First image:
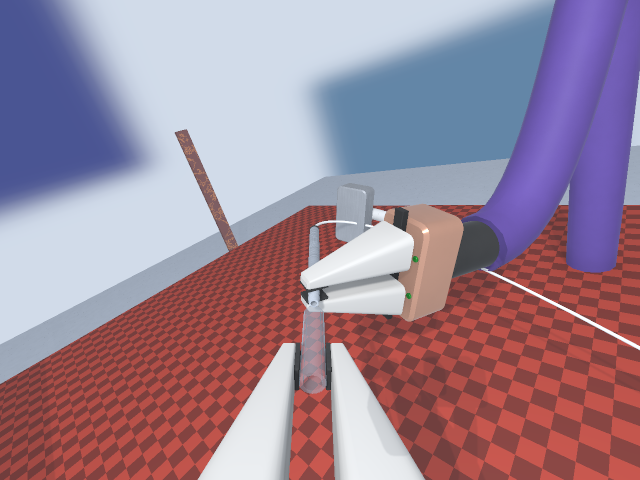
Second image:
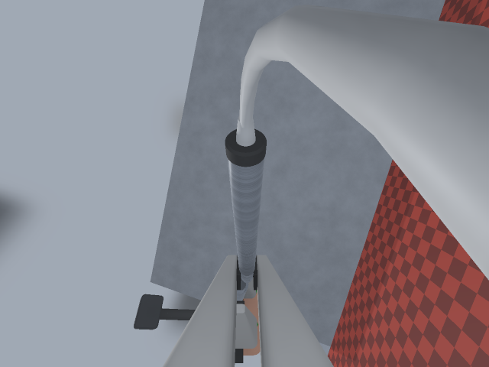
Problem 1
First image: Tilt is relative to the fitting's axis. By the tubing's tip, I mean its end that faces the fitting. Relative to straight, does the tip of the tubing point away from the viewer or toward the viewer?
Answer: away

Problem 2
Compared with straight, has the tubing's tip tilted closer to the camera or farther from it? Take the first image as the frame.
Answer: Farther from the camera.

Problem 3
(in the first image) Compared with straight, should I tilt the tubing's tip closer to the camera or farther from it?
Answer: Closer to the camera.

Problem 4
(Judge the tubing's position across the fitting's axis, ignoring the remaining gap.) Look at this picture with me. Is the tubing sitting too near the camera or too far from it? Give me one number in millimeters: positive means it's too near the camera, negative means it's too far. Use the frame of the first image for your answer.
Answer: +5 mm
